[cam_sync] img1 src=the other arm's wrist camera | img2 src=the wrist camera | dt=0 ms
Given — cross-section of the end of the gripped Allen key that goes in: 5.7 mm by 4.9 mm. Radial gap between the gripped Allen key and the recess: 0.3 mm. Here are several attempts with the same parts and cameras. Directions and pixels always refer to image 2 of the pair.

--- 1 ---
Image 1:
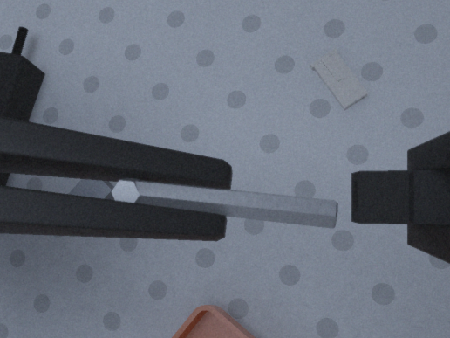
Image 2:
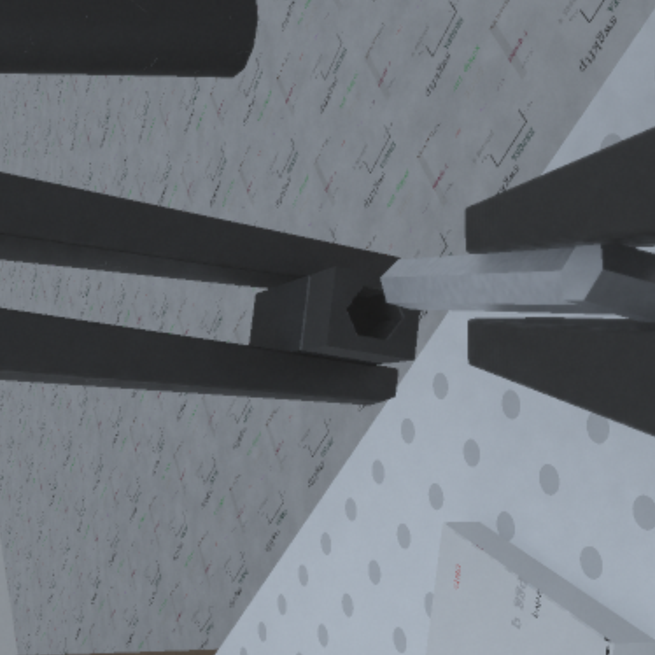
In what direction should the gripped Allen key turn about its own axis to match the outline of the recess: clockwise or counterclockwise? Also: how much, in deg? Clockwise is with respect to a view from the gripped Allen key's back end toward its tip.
Counterclockwise, 6°
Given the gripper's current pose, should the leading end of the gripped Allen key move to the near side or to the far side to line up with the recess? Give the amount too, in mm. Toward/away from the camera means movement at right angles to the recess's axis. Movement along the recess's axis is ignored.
Near side, 2.6 mm
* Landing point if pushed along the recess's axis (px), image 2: (391, 287)

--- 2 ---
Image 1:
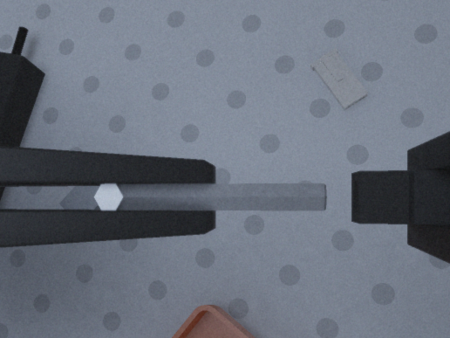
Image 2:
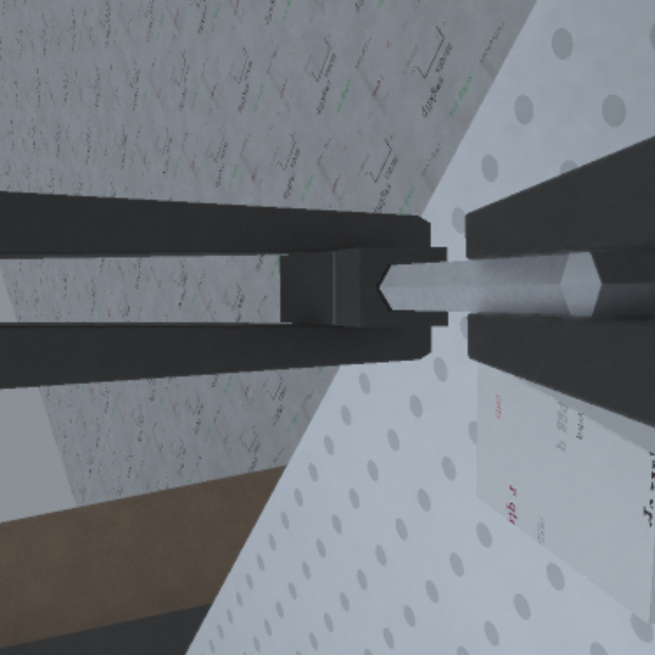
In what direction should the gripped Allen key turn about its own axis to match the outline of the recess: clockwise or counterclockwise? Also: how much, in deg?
Clockwise, 1°
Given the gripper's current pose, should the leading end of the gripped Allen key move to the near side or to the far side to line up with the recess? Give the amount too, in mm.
Far side, 2.3 mm
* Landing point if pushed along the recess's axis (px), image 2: (384, 287)

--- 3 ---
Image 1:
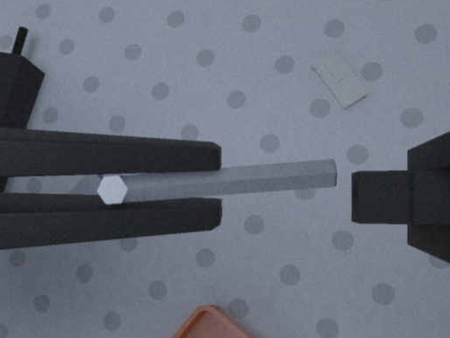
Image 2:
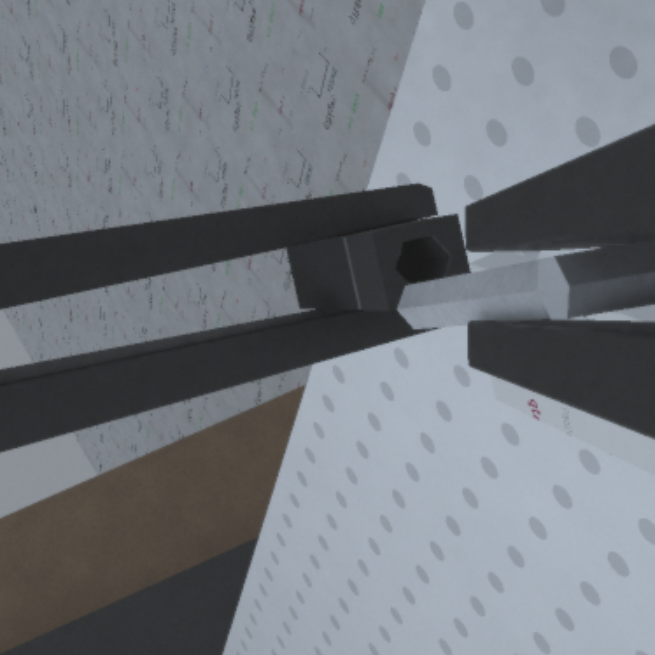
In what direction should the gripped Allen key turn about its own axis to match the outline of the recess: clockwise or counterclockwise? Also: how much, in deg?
Counterclockwise, 3°
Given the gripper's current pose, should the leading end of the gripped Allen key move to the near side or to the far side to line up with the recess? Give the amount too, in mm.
Far side, 2.2 mm
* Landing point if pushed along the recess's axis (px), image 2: (405, 305)

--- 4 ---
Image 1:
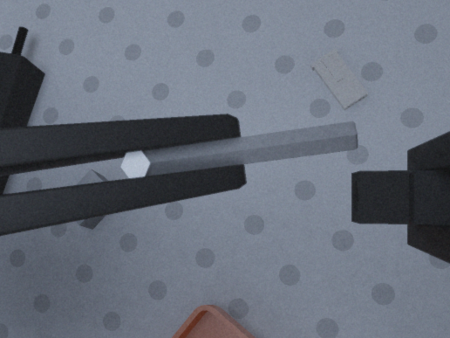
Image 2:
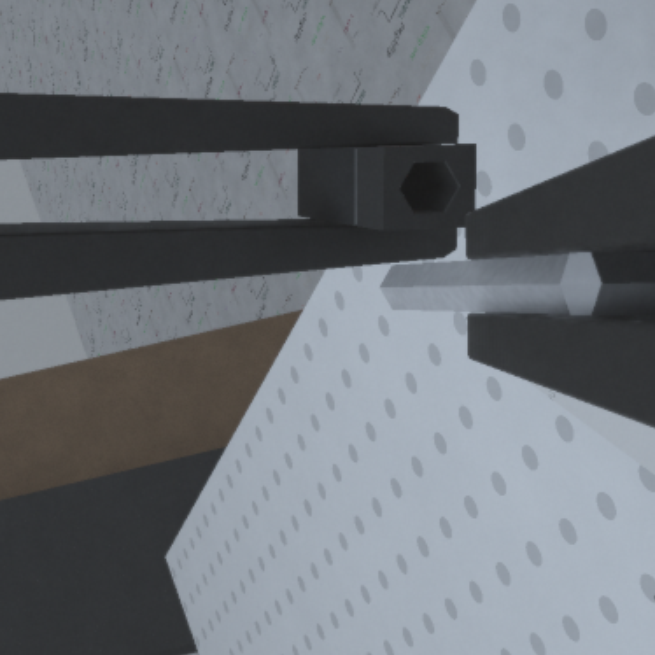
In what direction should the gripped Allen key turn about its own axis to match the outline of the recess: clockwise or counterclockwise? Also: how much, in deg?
Counterclockwise, 2°
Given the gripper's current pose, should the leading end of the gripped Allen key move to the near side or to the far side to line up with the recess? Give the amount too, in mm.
Far side, 0.6 mm
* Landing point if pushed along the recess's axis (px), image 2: (402, 286)

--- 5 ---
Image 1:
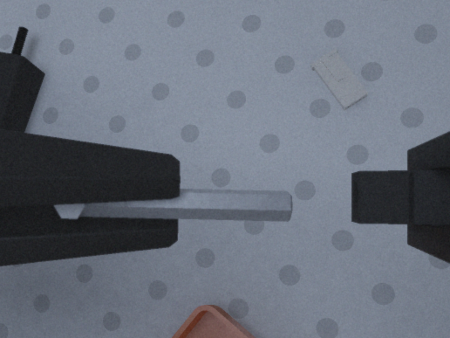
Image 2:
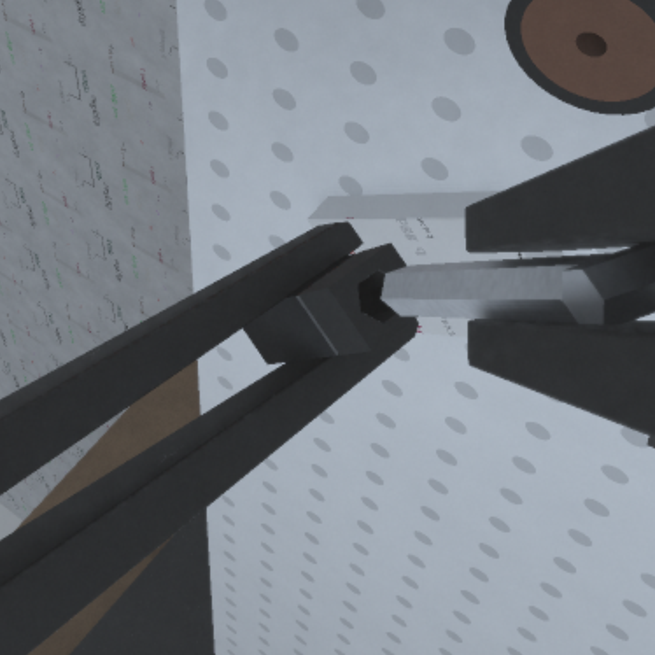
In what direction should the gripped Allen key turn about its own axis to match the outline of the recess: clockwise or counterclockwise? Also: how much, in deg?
Counterclockwise, 15°
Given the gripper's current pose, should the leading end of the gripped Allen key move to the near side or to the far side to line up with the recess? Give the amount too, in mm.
Far side, 3.9 mm
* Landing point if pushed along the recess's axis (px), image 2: (351, 301)

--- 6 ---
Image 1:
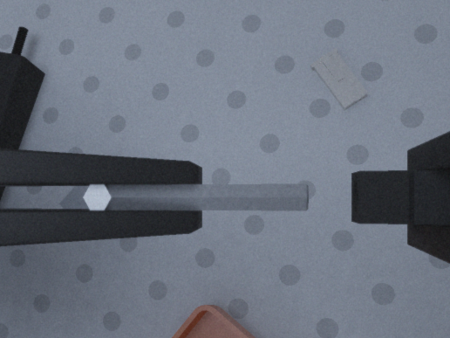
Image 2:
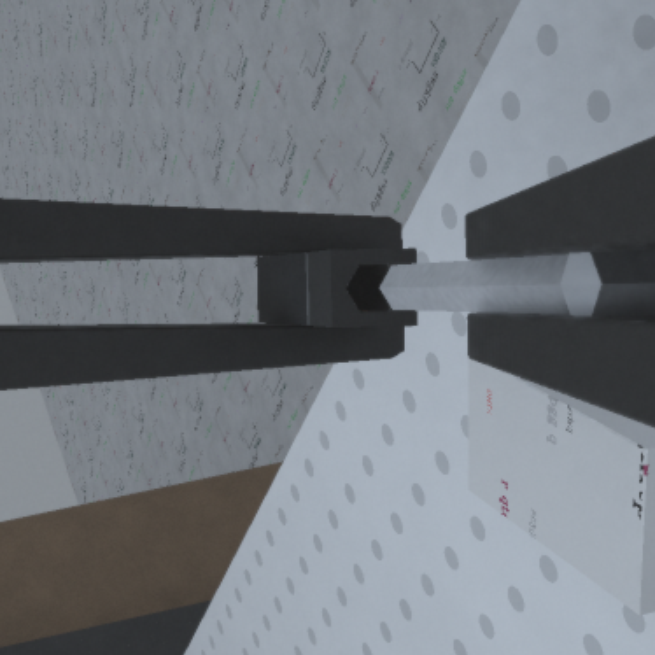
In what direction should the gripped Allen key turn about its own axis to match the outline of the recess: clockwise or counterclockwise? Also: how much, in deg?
0°
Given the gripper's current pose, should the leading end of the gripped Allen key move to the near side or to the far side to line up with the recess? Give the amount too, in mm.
0.0 mm
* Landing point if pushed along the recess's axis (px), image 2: (374, 287)
